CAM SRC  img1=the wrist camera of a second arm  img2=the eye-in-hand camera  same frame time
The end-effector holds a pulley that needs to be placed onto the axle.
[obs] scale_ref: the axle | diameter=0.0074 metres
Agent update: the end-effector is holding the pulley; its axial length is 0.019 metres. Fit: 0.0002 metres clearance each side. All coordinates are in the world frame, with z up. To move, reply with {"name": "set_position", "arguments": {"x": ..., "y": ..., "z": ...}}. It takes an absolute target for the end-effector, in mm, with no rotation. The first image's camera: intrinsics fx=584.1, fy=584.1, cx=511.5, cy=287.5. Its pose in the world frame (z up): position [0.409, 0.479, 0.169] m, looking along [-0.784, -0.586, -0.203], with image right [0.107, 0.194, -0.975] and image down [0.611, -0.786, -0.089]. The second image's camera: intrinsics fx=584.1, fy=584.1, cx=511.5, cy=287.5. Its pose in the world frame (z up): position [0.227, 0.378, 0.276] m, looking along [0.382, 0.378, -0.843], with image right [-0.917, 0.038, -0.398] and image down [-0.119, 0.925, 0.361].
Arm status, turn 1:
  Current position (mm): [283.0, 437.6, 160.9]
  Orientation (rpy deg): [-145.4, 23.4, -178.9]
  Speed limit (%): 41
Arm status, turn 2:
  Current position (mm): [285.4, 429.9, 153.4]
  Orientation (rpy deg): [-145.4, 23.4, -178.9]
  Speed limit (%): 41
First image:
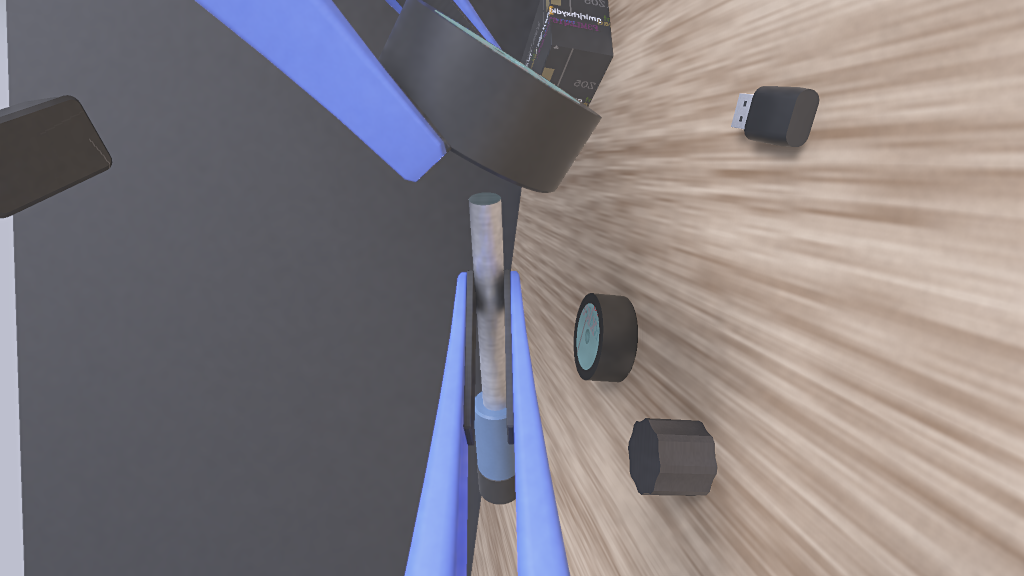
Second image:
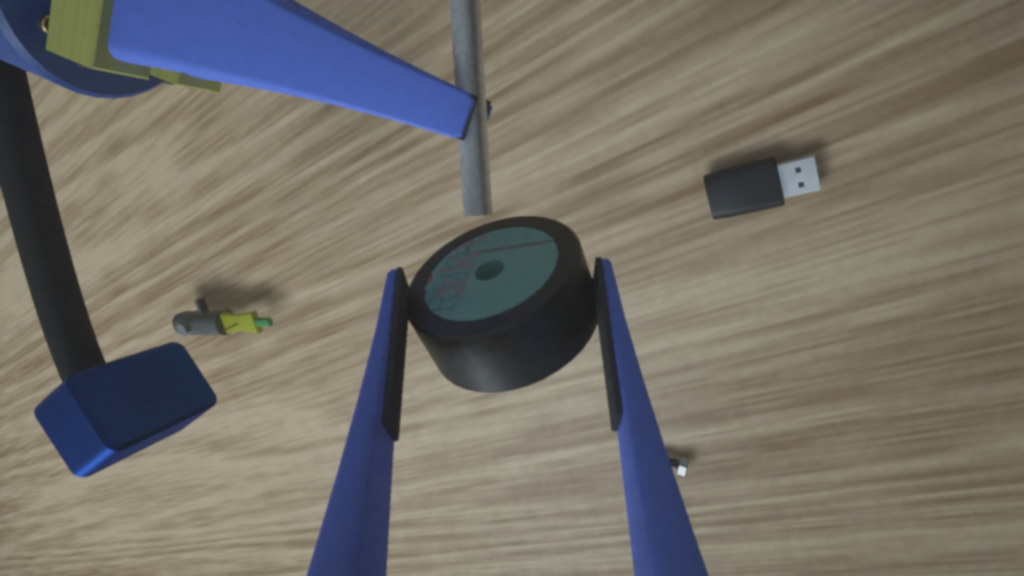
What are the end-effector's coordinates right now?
[285.4, 429.9, 153.4]
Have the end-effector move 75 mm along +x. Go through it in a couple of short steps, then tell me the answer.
Now at [285.4, 429.9, 153.4]
Move by [75.0, 0.0, 0.0]
x: 285.4 + 75.0 = 360.4
y: 429.9 + 0.0 = 429.9
z: 153.4 + 0.0 = 153.4
=> {"name": "set_position", "arguments": {"x": 360.4, "y": 429.9, "z": 153.4}}
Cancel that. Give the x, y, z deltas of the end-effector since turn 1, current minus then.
[2.4, -7.7, -7.5]
